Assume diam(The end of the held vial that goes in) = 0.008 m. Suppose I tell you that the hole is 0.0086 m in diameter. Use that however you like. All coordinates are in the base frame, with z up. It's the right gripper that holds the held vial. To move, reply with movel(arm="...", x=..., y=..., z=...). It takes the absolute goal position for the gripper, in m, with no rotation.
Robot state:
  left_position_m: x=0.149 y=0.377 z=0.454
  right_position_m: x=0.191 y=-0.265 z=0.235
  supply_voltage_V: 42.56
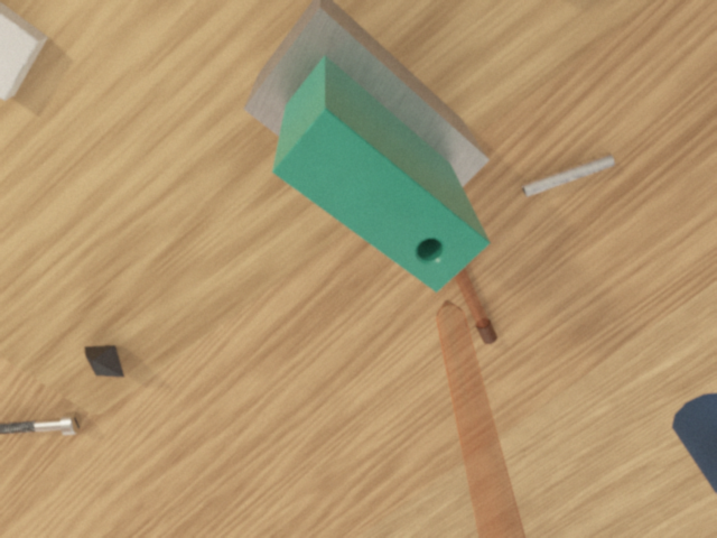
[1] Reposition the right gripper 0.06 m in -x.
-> movel(arm="right", x=0.131, y=-0.265, z=0.235)
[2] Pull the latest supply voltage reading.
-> 42.56 V
